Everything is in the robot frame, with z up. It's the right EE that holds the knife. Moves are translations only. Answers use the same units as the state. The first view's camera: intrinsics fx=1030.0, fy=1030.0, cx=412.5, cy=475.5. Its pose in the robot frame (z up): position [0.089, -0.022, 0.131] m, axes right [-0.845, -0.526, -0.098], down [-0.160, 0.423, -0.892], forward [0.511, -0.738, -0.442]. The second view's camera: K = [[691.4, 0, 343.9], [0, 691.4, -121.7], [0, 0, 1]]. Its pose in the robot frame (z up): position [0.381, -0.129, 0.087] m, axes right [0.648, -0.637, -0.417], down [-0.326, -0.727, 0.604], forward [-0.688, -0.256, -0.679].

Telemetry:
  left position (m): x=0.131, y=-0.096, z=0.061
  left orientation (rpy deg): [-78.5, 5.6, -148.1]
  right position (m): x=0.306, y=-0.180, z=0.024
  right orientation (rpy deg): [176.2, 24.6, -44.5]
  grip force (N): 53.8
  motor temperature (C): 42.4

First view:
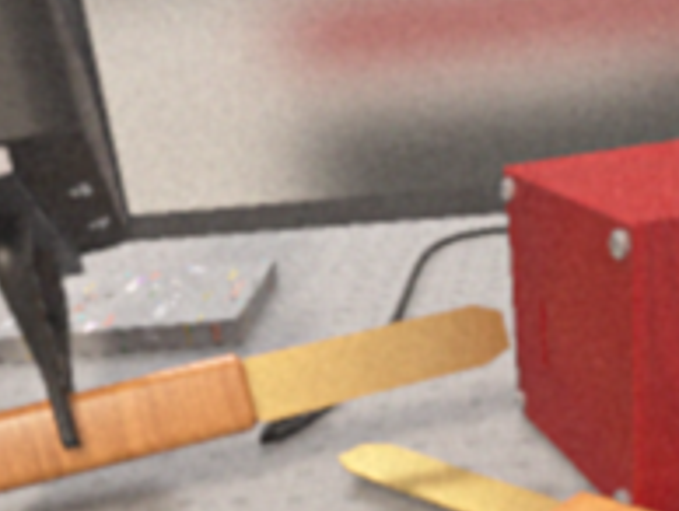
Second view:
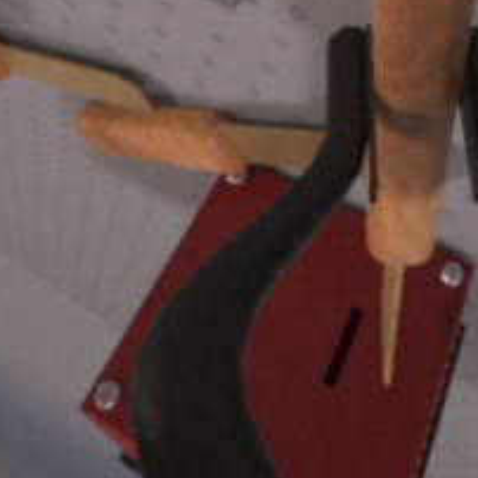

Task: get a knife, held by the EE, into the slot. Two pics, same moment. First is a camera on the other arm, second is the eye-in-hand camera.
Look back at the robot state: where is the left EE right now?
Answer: x=0.131, y=-0.096, z=0.061
